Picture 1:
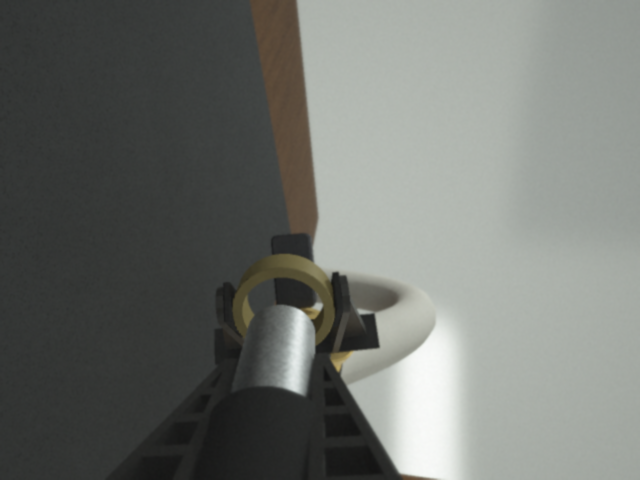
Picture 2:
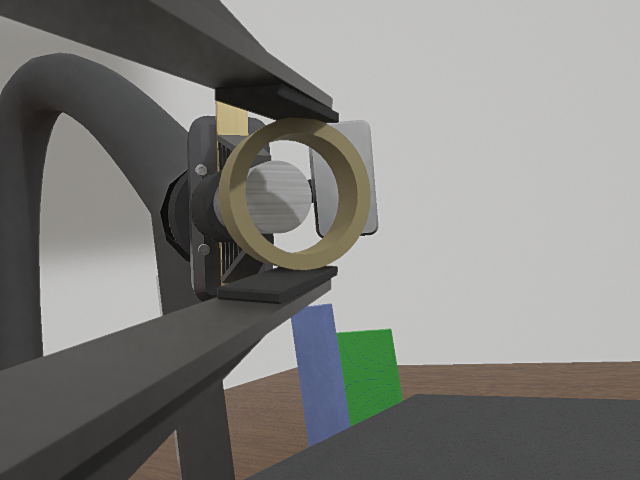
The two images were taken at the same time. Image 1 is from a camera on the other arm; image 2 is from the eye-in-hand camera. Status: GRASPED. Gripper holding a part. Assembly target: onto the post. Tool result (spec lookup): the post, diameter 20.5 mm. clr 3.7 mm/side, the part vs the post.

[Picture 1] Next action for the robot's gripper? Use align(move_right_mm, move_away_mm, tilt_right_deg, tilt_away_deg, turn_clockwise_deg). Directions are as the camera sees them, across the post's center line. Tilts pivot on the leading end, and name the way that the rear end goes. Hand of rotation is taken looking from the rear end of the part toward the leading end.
align(0.3, -3.2, 0, 0, 0)

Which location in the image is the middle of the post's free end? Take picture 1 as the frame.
[281, 334]

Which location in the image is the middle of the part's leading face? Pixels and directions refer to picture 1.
[283, 313]

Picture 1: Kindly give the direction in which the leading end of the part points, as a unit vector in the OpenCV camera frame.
[0.00, 0.39, -0.92]

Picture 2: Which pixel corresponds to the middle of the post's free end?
[278, 197]

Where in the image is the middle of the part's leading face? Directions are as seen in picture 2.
[288, 196]

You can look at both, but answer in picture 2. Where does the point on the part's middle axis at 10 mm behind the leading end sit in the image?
[303, 193]

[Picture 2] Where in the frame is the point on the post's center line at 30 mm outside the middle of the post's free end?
[322, 188]

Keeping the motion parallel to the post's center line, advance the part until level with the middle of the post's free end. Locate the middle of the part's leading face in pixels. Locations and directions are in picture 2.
[267, 200]

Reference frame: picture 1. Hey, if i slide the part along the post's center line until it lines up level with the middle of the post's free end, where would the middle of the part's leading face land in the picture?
[279, 342]

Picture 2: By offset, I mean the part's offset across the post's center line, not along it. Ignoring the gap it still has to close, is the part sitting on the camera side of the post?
Yes

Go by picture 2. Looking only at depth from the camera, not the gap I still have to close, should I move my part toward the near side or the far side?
Toward the far side.
